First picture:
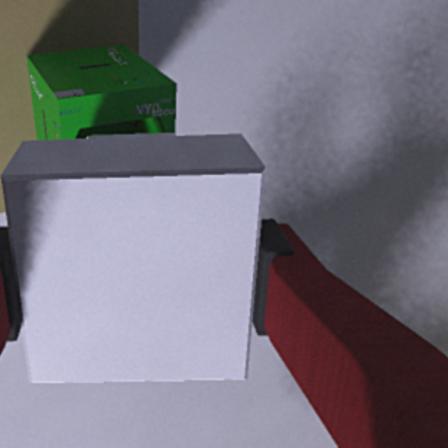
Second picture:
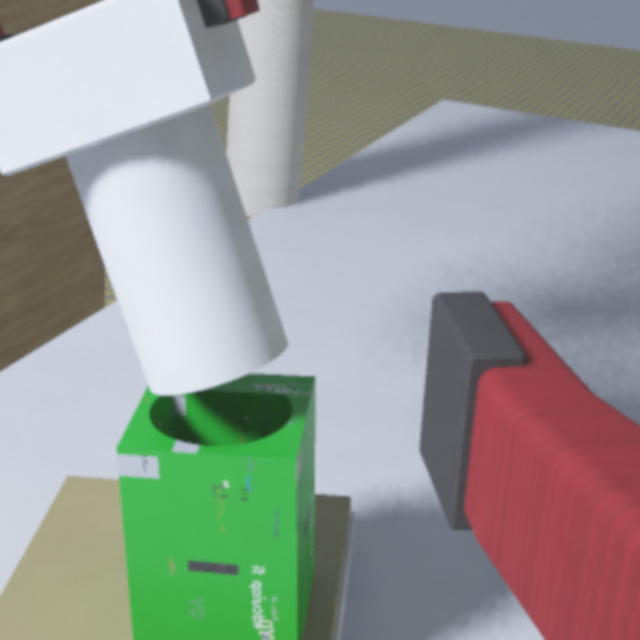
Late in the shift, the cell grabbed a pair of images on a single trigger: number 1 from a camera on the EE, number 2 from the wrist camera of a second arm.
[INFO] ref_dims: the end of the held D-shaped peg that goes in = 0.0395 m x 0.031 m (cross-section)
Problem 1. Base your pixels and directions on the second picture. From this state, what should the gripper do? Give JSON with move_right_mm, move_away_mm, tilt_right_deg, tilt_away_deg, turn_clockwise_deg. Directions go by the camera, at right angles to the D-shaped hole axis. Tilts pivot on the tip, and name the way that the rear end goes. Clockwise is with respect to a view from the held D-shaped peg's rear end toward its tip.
{"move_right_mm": 0.0, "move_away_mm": 0.0, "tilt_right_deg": 16, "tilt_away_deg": -12, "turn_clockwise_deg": -1}

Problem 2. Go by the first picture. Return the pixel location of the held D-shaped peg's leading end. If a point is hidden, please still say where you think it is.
(131, 163)

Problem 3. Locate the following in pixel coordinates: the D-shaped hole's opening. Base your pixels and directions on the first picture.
(120, 149)

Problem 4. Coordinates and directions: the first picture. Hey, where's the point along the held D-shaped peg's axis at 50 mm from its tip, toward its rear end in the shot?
(133, 212)

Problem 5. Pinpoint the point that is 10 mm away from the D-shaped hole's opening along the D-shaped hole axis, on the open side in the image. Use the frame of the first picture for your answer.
(128, 159)

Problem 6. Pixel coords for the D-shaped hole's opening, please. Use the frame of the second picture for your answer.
(220, 410)

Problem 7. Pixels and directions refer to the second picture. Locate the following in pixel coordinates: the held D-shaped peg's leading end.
(218, 365)

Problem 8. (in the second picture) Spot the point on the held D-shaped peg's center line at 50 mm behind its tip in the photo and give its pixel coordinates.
(158, 189)

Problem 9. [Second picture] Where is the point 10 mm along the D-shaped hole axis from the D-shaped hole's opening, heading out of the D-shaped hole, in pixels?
(219, 378)

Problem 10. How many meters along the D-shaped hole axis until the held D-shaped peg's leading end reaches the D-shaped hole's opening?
0.0139 m

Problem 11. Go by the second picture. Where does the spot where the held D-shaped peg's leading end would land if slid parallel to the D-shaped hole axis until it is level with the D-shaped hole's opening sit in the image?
(220, 410)

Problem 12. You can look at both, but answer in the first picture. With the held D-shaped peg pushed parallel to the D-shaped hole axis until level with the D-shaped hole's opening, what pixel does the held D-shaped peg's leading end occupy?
(120, 149)
